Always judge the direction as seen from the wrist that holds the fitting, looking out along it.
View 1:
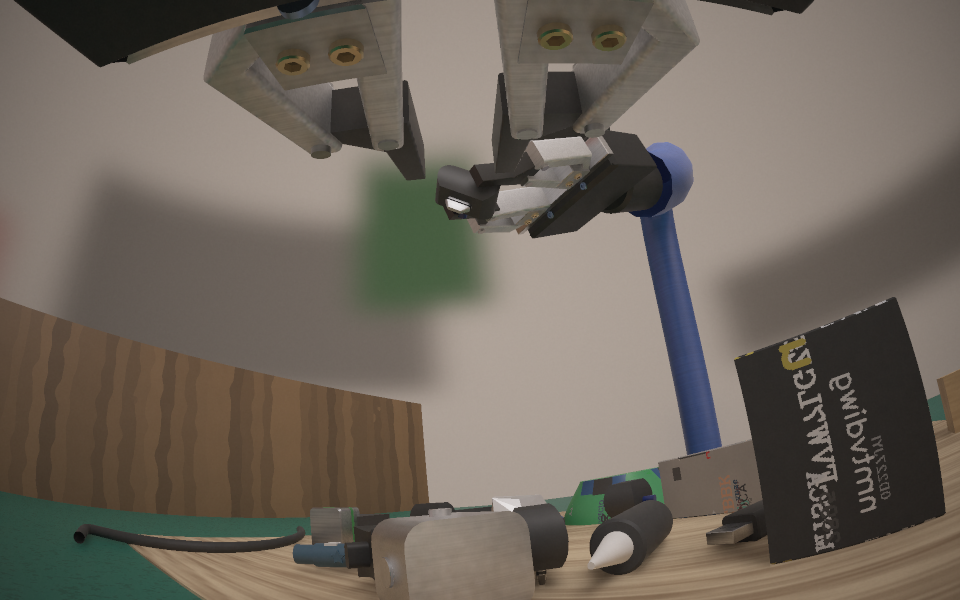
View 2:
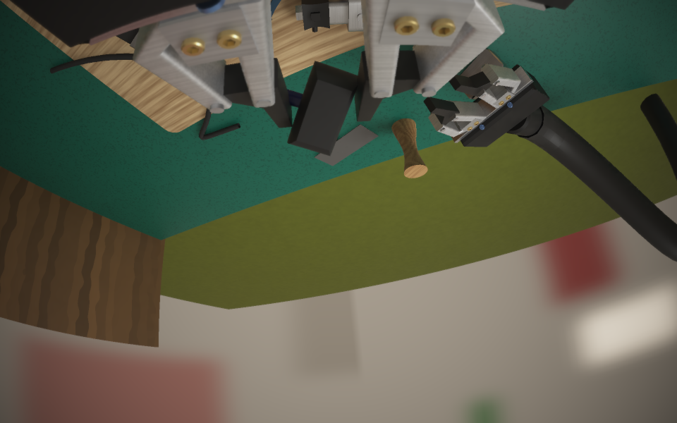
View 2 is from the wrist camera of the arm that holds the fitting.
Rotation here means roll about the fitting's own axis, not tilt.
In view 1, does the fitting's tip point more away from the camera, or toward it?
toward
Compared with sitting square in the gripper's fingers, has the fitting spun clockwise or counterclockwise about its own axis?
clockwise
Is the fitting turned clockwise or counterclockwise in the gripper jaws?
clockwise
